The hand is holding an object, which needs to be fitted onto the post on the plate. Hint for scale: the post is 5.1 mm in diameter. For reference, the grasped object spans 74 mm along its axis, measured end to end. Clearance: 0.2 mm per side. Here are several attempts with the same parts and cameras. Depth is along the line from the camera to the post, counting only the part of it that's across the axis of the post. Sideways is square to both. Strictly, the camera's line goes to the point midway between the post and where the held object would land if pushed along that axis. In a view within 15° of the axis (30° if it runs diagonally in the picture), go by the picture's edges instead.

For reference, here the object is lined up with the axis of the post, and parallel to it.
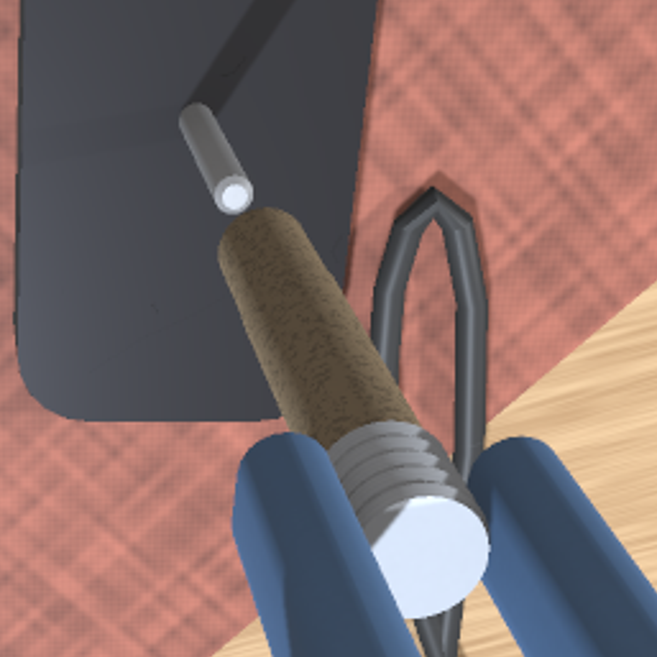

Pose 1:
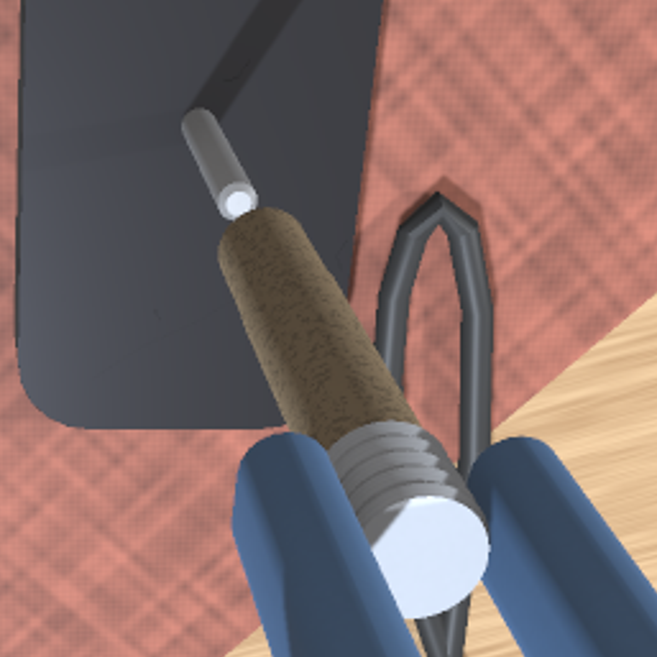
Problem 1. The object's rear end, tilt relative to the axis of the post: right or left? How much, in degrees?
0°
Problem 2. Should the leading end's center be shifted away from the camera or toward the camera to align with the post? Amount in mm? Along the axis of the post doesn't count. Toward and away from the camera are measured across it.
Toward, 0.1 mm
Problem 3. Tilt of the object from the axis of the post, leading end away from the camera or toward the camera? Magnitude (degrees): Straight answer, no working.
0°
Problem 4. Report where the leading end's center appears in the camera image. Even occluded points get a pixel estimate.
[262, 250]
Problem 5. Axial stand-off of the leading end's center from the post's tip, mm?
17.1 mm

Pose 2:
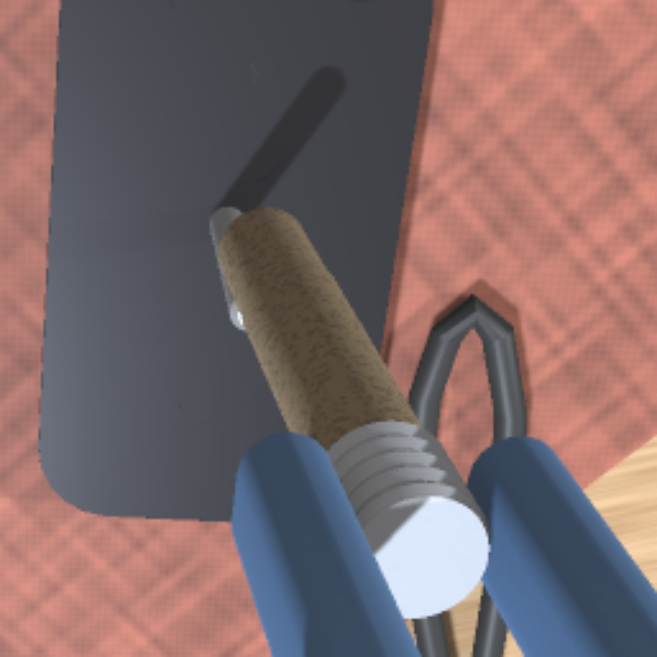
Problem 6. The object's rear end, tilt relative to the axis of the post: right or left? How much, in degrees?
Right, 4°
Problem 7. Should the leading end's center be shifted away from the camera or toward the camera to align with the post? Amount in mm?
Away, 10.7 mm
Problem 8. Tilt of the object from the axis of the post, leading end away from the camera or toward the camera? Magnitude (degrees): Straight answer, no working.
Toward, 2°
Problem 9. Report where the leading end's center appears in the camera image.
[262, 250]
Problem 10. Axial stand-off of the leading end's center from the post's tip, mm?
8.2 mm

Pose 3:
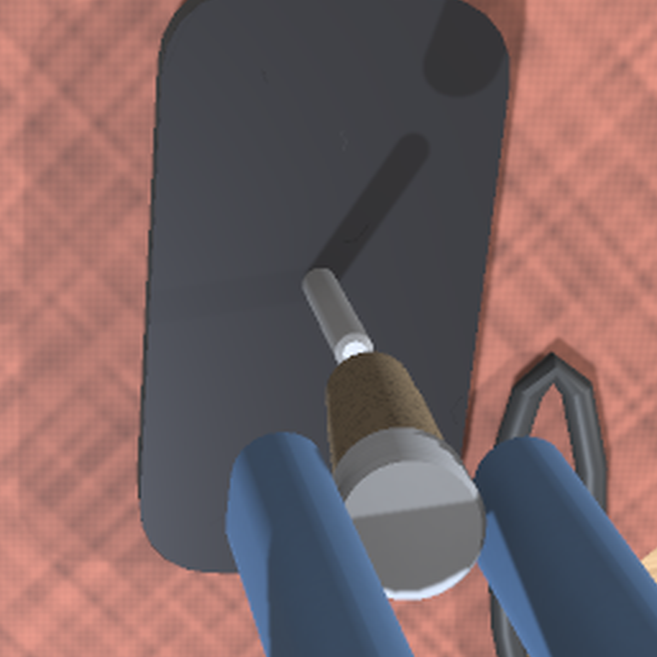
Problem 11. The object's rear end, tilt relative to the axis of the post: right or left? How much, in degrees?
Left, 1°
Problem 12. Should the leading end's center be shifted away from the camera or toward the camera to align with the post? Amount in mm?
Away, 1.3 mm
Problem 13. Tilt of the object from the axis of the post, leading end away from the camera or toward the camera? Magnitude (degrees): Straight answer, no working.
Away, 12°
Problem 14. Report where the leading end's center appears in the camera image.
[369, 394]
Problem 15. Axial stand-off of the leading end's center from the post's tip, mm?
19.7 mm

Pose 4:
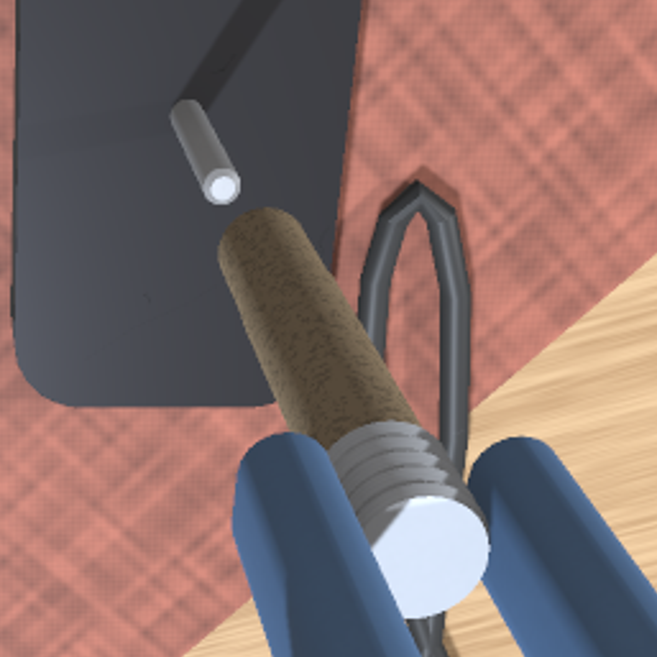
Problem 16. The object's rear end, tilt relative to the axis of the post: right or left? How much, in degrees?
0°
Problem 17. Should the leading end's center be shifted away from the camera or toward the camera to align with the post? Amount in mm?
Away, 1.4 mm
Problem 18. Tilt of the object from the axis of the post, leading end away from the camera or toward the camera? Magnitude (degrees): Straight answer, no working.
0°
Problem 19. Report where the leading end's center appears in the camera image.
[262, 250]
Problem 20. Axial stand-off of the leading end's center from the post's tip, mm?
29.3 mm

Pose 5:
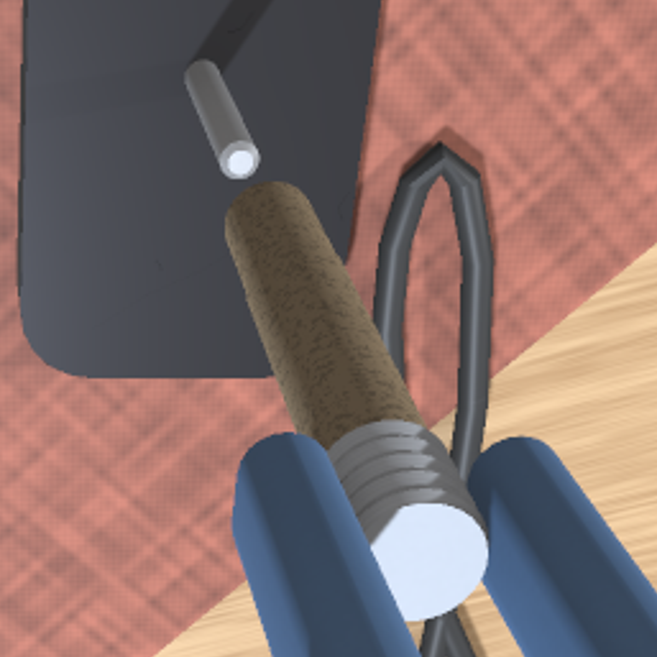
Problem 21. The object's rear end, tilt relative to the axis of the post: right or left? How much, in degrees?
0°
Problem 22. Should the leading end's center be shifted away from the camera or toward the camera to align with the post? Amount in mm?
0.0 mm
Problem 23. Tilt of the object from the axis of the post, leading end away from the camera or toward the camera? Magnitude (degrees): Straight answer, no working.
0°
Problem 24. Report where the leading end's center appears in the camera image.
[268, 223]
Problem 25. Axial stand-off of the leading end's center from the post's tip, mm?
20.9 mm

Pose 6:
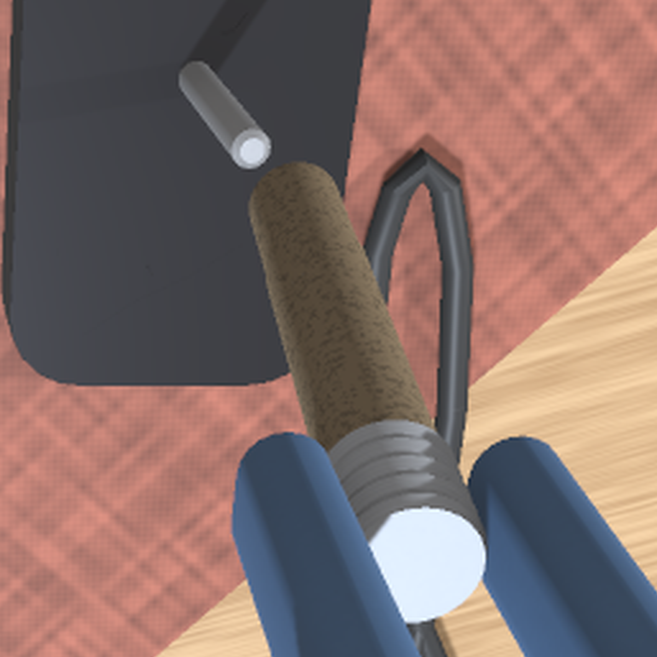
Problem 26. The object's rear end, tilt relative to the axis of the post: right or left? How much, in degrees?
Left, 6°
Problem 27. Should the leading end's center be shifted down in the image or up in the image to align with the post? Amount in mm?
0.0 mm
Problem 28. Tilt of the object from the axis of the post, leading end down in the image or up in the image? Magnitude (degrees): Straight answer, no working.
Up, 5°
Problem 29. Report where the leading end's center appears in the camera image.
[293, 204]
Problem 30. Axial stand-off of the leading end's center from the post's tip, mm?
21.5 mm

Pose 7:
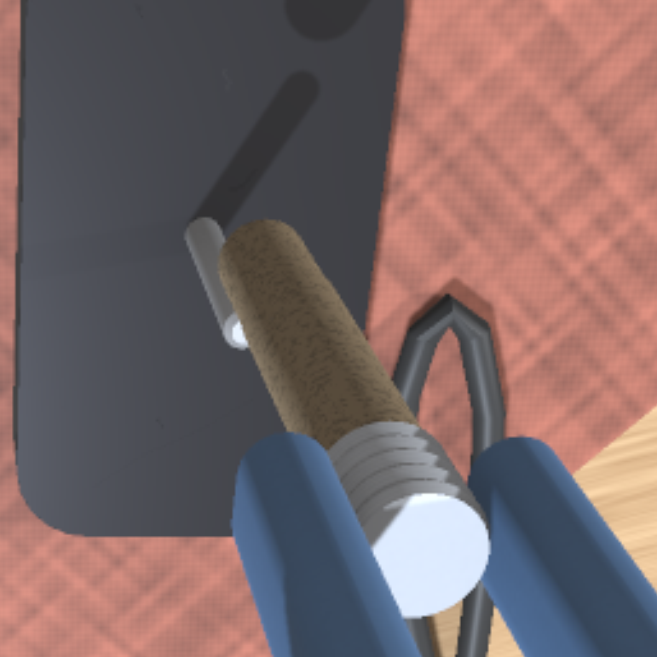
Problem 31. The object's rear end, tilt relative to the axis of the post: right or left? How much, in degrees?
Right, 1°
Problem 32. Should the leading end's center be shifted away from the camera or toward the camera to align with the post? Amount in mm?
Away, 8.2 mm
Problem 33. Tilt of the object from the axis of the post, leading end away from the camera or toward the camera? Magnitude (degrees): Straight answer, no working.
Away, 1°
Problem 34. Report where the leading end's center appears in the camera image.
[261, 261]
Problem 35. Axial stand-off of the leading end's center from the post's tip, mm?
2.1 mm
